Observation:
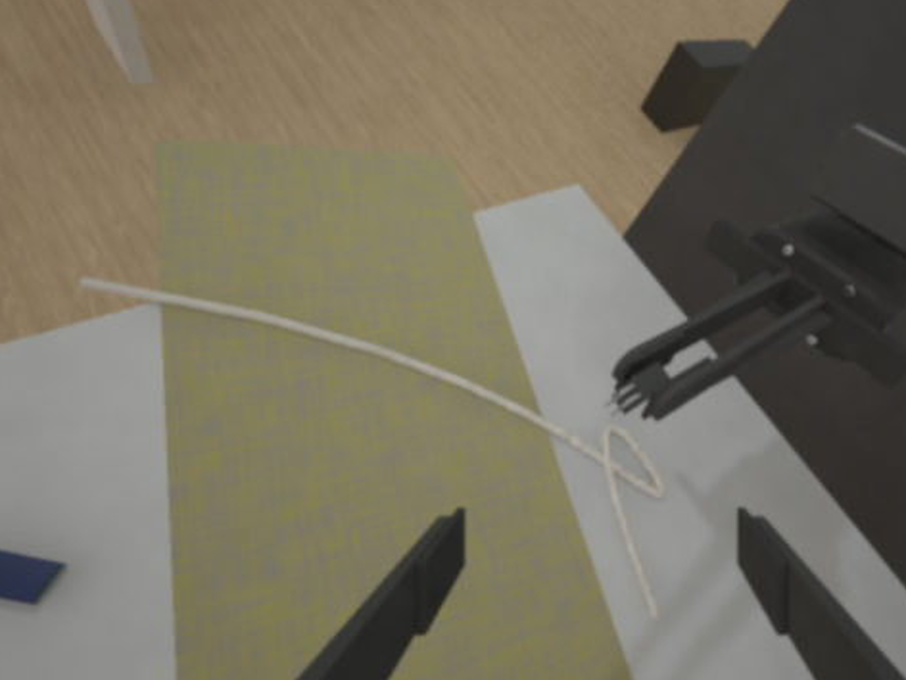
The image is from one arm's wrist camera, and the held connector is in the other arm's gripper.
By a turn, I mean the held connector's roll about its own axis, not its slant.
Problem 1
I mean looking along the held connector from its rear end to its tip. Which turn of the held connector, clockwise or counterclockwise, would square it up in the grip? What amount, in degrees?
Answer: 16 deg clockwise
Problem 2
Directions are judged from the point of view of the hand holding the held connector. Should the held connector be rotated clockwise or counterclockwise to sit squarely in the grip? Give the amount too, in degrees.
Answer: 16 deg clockwise
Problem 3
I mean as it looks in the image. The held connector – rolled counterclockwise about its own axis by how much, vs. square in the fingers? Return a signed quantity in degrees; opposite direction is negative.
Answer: -16
